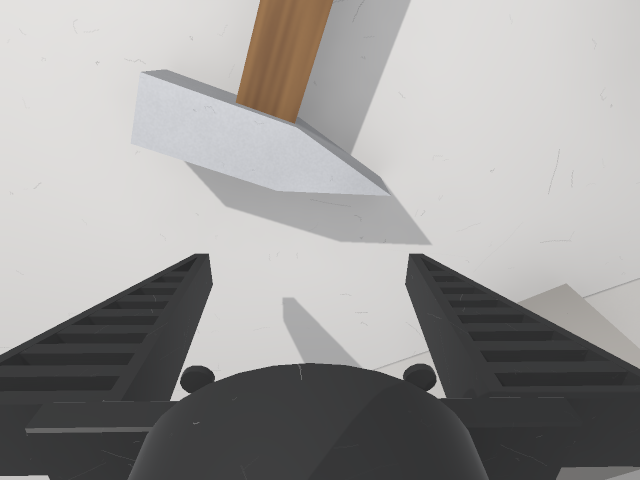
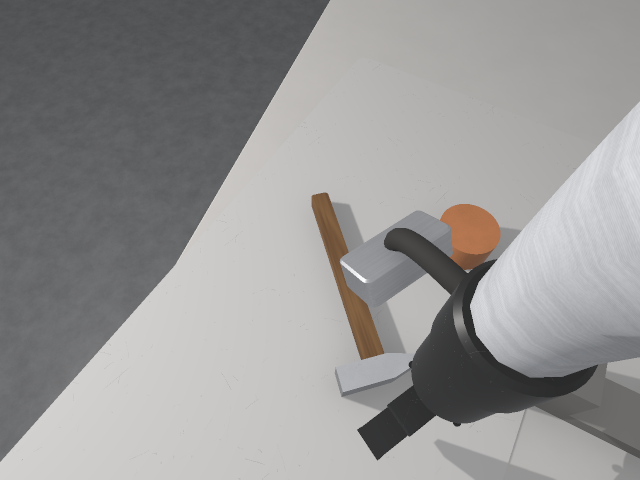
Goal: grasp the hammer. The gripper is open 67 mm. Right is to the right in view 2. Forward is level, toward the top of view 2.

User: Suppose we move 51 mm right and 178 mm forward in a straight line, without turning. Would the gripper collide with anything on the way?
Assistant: Yes.
